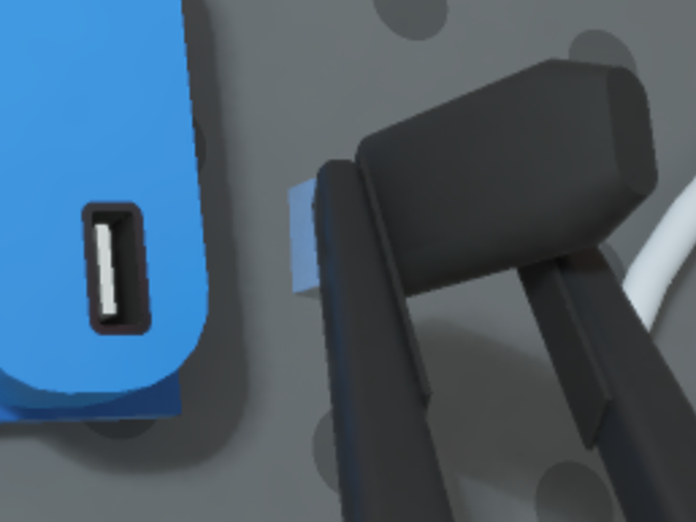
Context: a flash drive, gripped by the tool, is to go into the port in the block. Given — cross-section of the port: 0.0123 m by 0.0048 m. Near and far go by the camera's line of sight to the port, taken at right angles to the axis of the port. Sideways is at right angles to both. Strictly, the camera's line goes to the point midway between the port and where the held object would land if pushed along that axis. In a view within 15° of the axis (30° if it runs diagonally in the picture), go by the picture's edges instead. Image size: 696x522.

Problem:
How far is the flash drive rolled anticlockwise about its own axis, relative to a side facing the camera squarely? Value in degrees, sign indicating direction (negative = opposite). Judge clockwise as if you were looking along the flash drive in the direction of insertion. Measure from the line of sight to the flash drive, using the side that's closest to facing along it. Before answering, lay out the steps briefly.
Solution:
Across its tip, its midline runs from (302, 191) to (307, 298)
Square to the camera, that would run from (285, 191) to (324, 296)
So it's rolled about 24° clockwise
So: -24
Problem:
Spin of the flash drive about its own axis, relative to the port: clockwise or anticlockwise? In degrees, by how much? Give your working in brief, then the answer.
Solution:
Across its tip, its midline runs from (302, 191) to (307, 298)
Matched to the port, that would run from (298, 190) to (311, 298)
So it's rolled about 6° clockwise
So: 6° clockwise
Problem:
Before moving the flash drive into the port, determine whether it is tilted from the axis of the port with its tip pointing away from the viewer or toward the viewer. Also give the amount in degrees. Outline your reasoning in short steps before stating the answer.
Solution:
If it were straight, the flash drive would be seen about 31° from end-on
It's seen about 44° from end-on
Its tail end leans 44 - 31 = 13° away from the viewer, so its tip points toward the viewer
So: 13° toward
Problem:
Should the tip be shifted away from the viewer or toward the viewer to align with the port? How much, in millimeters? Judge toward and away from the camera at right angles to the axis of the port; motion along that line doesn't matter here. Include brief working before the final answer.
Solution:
Tip at (305, 244), port at (116, 267)
Gap along the axis ≈ 3.6 mm
Pushed straight in, it lands at (290, 251)
Its miss has a component of 159.1 px away from the viewer
Scale that way ≈ 8.31 px/mm
Offset = 159.1 / 8.31 = 19.1 mm
So: 19.1 mm toward
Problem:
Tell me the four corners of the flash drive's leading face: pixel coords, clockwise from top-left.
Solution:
(286, 187), (318, 195), (323, 301), (291, 295)
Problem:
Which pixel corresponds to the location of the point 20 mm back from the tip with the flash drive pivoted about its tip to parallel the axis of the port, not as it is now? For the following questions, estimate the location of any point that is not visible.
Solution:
(402, 195)
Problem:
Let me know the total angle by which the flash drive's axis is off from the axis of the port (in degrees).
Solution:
14
